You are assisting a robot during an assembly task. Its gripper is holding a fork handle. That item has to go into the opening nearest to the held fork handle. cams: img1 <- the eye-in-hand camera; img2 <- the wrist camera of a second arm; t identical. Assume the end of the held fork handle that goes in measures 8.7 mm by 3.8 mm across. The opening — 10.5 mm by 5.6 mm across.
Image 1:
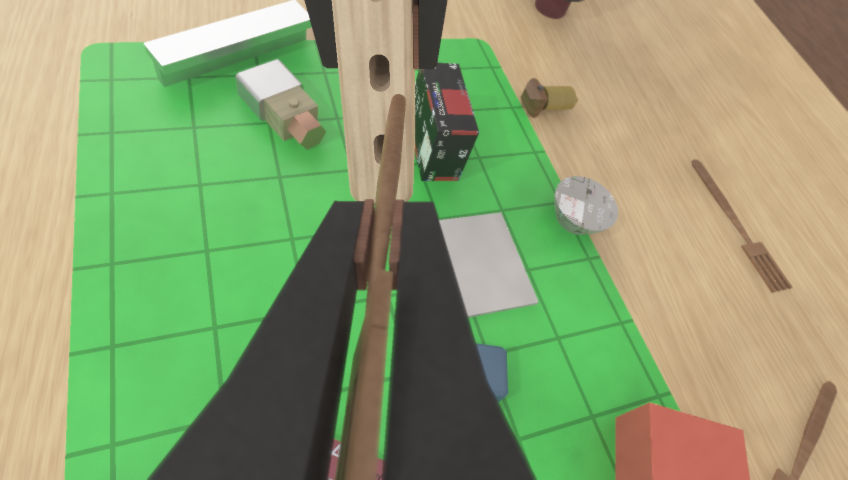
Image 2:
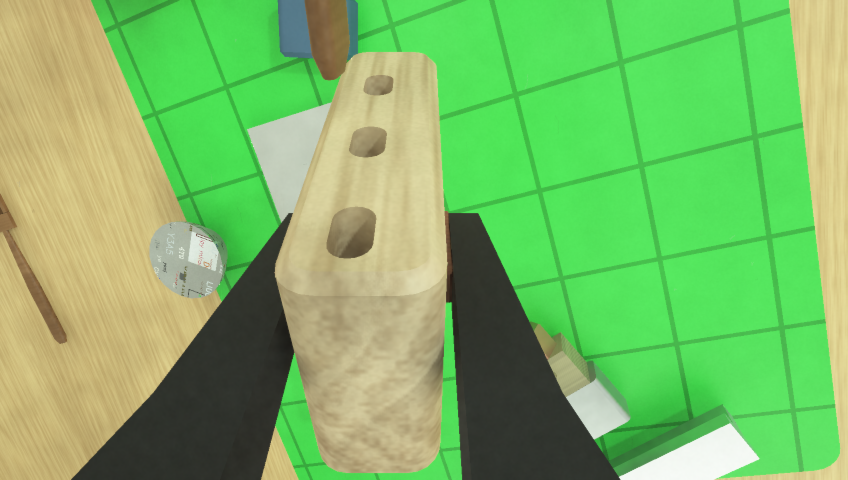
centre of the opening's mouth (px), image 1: [379, 73]
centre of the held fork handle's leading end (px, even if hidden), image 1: [397, 103]
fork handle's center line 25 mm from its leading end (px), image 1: [392, 146]
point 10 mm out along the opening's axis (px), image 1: [376, 86]
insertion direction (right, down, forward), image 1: [0.00, -0.61, 0.80]
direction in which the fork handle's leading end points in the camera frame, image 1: [0.00, -0.61, 0.80]
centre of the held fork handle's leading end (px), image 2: [334, 74]
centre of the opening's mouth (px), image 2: [368, 141]
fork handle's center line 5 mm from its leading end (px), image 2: [330, 41]
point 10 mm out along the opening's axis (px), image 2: [363, 79]
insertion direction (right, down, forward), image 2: [0.00, 0.78, 0.62]
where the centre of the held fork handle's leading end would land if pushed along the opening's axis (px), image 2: [340, 127]
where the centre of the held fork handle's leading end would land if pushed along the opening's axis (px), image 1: [398, 91]
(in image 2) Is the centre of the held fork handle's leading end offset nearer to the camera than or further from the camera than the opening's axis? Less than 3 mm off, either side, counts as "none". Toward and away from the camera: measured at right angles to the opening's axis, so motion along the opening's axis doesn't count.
further
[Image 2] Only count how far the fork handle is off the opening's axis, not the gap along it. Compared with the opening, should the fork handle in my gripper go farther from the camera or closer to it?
It should go closer to the camera.
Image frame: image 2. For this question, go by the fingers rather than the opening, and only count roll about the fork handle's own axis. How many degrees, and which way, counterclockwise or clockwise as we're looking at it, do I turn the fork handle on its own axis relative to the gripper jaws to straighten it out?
15.0 degrees counterclockwise
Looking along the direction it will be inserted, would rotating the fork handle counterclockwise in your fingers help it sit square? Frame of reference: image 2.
Yes
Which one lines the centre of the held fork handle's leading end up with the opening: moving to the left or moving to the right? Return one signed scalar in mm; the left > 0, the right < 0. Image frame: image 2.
-4.4
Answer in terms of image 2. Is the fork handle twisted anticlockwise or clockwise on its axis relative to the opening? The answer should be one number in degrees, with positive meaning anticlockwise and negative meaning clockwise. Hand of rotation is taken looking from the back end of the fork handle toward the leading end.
-15.0
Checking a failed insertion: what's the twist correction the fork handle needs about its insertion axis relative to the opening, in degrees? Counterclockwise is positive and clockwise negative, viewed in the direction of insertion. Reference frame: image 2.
15.0°
